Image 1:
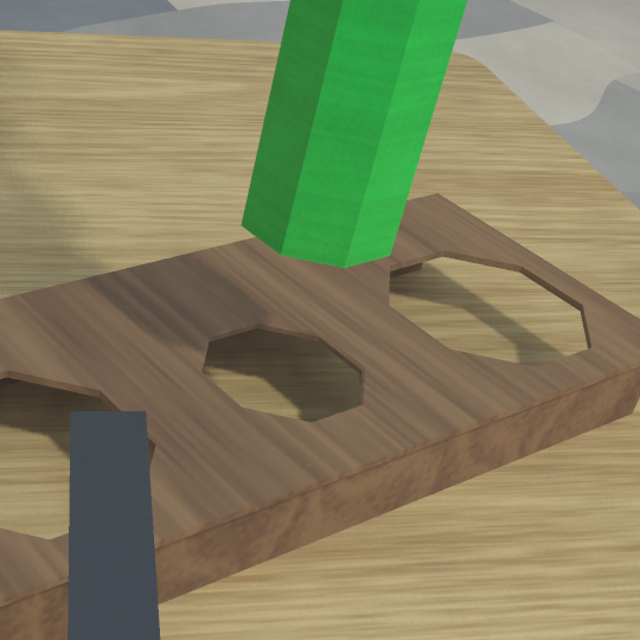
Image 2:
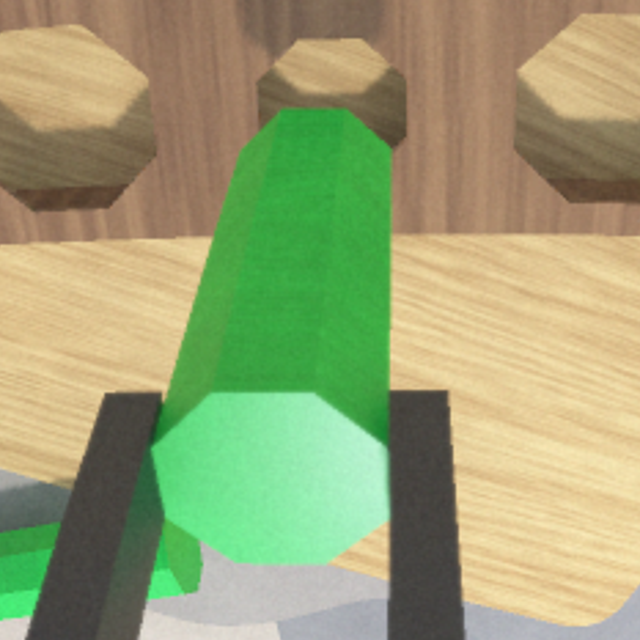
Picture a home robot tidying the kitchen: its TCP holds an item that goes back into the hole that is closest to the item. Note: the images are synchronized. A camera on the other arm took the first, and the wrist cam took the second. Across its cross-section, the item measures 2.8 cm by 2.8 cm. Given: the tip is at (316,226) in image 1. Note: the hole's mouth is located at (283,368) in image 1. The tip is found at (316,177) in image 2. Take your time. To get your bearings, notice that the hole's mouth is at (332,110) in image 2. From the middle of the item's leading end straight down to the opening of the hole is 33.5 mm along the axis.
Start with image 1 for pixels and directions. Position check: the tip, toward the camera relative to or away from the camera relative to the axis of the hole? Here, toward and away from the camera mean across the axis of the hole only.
toward
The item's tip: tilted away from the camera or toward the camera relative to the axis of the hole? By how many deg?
0 degrees
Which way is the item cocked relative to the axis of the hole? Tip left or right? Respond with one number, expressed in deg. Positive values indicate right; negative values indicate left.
0
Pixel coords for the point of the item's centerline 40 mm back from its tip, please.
(370,20)
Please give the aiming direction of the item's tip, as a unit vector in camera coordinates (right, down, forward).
[-0.11, 0.78, 0.61]
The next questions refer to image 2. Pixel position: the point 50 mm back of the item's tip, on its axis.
(294,326)
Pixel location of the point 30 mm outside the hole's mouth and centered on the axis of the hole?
(324,169)
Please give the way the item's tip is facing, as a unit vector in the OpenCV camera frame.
[0.02, -0.62, 0.78]
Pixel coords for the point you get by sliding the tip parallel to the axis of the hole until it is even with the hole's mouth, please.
(326,110)
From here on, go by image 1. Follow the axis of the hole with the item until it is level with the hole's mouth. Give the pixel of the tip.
(279,369)
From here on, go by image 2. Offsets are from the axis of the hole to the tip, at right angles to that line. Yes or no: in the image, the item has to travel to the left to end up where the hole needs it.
No
